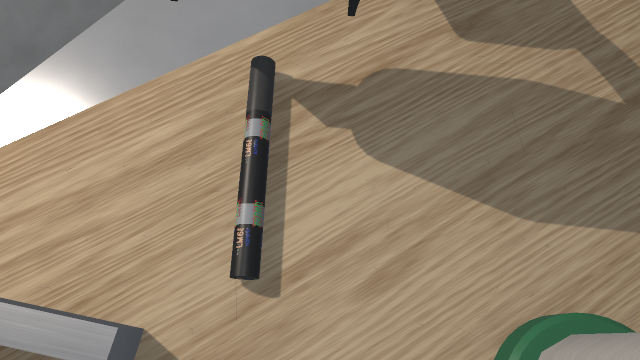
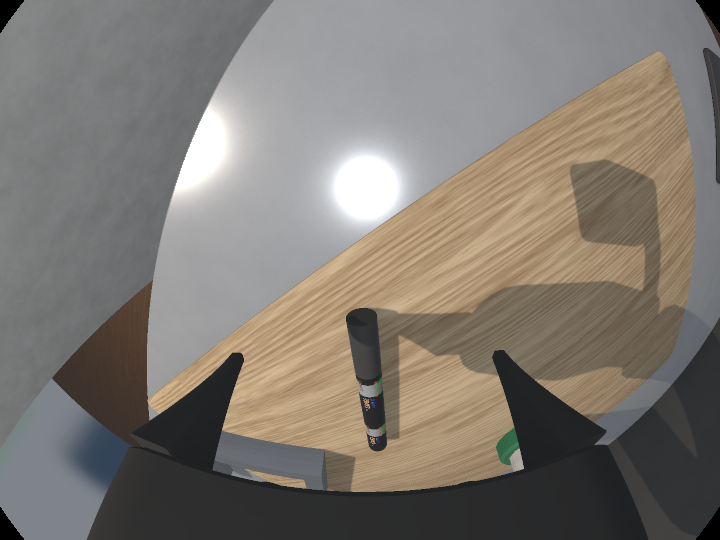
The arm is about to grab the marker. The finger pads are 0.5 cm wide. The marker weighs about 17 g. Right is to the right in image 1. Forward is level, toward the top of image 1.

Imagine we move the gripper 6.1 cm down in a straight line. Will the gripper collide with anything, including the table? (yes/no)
yes
